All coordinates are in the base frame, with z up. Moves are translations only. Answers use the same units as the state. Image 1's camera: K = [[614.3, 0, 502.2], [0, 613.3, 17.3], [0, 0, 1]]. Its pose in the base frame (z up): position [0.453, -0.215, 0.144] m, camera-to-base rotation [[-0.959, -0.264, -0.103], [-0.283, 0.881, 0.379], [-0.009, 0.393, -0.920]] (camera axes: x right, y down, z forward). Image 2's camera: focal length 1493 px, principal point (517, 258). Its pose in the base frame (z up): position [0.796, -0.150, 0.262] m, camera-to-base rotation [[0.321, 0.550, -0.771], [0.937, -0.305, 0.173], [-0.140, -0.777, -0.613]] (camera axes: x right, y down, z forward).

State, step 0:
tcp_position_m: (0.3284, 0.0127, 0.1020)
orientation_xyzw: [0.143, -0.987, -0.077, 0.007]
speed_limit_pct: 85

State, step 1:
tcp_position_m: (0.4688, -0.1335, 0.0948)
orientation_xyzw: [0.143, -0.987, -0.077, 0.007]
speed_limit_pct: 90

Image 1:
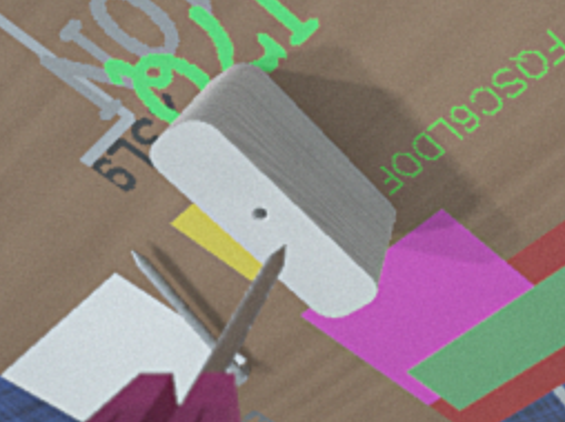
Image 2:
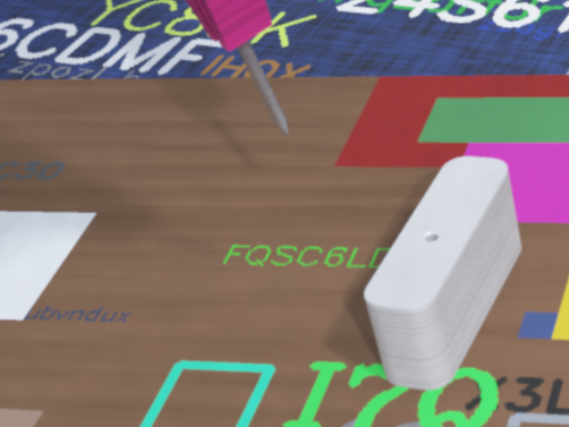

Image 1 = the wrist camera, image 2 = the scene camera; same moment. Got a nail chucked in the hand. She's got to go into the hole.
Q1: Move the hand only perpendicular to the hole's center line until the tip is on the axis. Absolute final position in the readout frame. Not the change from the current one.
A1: (0.4821, -0.1053, 0.0948)
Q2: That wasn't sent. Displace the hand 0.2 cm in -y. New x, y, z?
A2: (0.4688, -0.1355, 0.0948)
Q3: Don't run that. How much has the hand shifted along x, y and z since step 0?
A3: (0.1404, -0.1462, -0.0072)
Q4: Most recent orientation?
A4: [0.143, -0.987, -0.077, 0.007]
